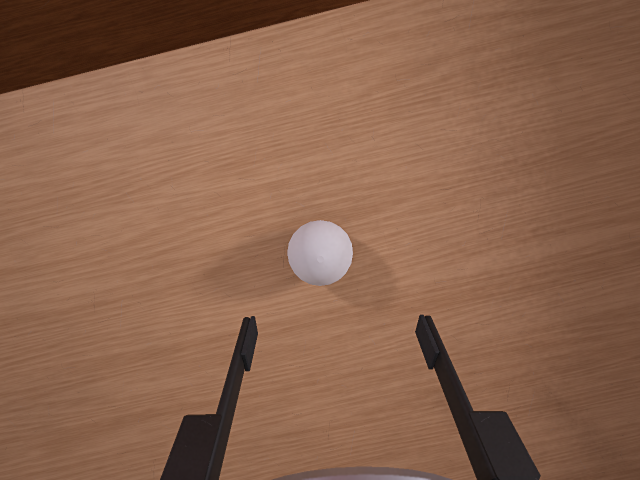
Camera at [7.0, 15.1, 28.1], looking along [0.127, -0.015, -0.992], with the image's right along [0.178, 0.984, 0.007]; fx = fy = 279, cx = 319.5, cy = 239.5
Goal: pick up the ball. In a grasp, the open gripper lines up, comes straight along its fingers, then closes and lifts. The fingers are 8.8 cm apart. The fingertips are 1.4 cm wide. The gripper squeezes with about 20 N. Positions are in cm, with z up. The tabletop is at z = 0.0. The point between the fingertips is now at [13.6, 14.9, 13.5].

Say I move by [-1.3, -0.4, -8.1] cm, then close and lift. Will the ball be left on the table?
Yes

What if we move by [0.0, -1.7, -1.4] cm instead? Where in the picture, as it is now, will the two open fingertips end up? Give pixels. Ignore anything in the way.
[233, 319] and [380, 317]

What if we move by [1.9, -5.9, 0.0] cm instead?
[159, 375] and [316, 373]

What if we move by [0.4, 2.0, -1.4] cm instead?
[295, 314] and [441, 313]

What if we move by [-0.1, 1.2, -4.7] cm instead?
[286, 292] and [409, 291]

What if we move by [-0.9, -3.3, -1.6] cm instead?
[206, 309] and [352, 308]

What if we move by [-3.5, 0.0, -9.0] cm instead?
[271, 241] and [374, 240]

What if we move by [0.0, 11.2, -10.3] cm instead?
[402, 254] and [498, 254]

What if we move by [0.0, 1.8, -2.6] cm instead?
[292, 302] and [429, 301]
